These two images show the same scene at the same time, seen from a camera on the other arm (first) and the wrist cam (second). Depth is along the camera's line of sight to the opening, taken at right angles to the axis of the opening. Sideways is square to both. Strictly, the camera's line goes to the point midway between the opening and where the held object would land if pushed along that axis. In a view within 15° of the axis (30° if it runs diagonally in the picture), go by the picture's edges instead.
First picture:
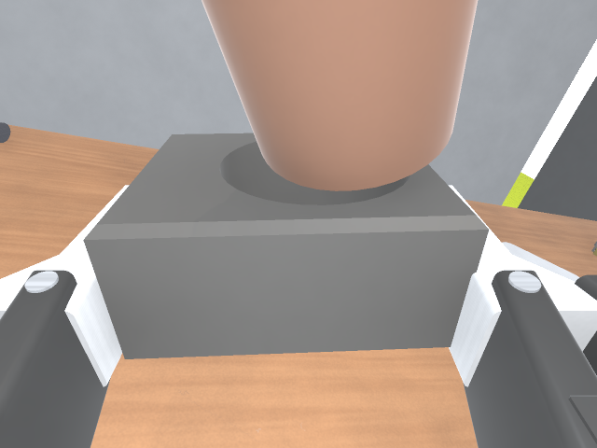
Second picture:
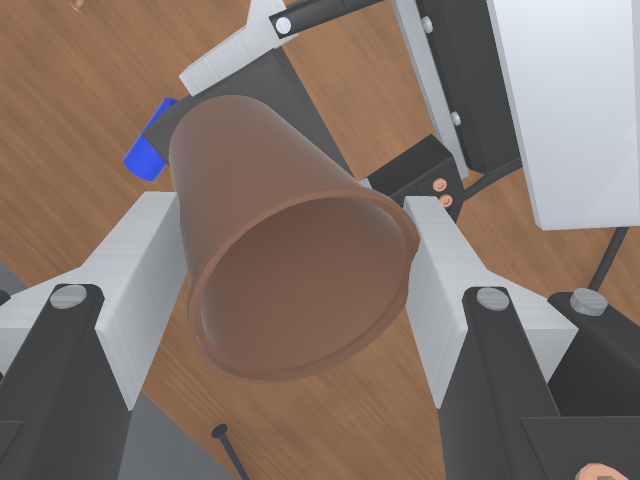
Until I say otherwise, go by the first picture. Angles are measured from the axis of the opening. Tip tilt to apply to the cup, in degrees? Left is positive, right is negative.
+9°

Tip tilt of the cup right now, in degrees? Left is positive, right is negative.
-9°

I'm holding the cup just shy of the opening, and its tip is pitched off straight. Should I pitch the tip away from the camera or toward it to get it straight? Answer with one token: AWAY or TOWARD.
TOWARD

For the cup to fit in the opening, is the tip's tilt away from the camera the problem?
Yes

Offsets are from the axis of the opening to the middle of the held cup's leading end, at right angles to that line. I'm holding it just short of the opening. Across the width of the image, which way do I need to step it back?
To the left.

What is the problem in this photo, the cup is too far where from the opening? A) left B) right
B

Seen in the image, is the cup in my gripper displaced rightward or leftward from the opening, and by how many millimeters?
Rightward, 7.6 mm
